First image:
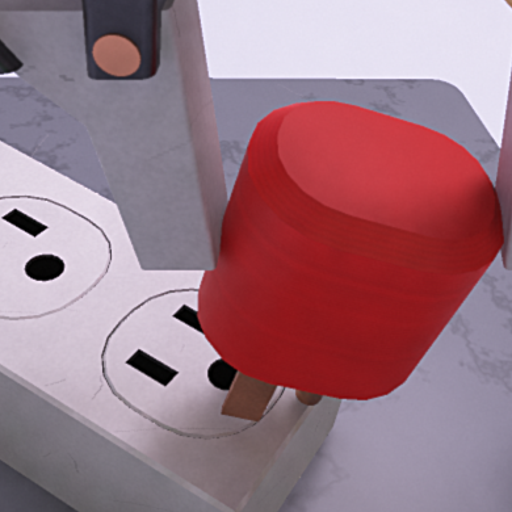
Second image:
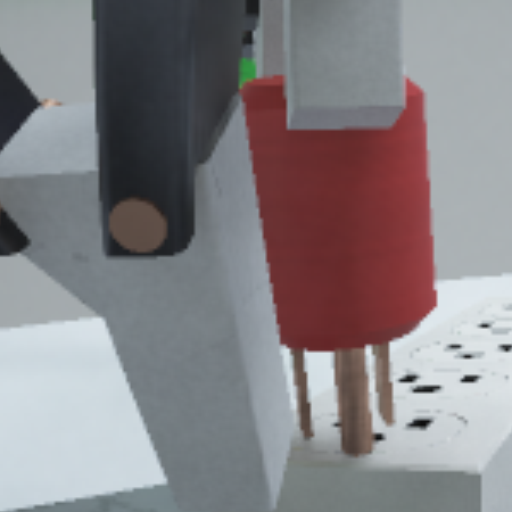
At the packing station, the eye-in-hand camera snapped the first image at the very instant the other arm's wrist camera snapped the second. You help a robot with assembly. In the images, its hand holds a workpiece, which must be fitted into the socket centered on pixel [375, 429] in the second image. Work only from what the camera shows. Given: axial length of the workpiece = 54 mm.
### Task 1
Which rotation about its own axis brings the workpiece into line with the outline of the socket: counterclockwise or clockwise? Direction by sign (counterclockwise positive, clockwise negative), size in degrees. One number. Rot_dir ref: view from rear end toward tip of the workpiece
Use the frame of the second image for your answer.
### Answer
-27
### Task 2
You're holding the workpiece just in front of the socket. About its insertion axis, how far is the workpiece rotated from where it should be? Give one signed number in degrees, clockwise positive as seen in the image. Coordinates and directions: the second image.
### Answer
-27°
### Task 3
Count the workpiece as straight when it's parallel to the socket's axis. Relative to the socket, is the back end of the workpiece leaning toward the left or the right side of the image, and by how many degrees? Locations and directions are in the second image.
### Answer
Toward the left side, 3 degrees
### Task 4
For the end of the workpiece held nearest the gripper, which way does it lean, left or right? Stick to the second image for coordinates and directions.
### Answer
left
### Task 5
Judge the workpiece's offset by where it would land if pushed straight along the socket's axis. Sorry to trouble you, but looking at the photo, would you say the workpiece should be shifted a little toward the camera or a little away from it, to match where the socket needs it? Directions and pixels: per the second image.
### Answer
away
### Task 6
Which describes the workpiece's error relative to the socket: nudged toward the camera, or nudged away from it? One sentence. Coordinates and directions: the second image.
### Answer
It's nudged toward the camera.
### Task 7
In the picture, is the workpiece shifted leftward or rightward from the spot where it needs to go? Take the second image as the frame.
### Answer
It's shifted leftward.
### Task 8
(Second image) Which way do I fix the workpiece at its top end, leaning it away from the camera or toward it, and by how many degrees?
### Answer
Away from the camera, 9°
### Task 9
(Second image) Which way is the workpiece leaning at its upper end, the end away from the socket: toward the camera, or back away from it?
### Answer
Toward the camera
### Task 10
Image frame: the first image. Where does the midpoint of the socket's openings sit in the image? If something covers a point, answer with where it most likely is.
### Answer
[199, 357]
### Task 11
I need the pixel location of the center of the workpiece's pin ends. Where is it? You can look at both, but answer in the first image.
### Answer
[274, 387]
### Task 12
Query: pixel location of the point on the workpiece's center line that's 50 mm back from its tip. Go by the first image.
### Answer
[379, 186]
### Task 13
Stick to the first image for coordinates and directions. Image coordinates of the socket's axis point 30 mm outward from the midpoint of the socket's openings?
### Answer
[214, 234]
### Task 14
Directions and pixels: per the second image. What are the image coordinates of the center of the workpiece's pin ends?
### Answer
[352, 437]
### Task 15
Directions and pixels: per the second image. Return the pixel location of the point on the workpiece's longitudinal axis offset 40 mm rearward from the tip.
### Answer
[327, 172]
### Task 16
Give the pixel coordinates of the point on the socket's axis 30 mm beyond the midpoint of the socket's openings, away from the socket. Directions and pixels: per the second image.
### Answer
[367, 245]
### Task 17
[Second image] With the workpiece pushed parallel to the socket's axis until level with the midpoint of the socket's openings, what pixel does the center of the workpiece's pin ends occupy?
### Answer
[352, 451]
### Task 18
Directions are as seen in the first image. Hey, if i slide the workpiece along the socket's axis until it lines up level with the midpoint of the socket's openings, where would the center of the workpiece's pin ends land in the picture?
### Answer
[272, 395]
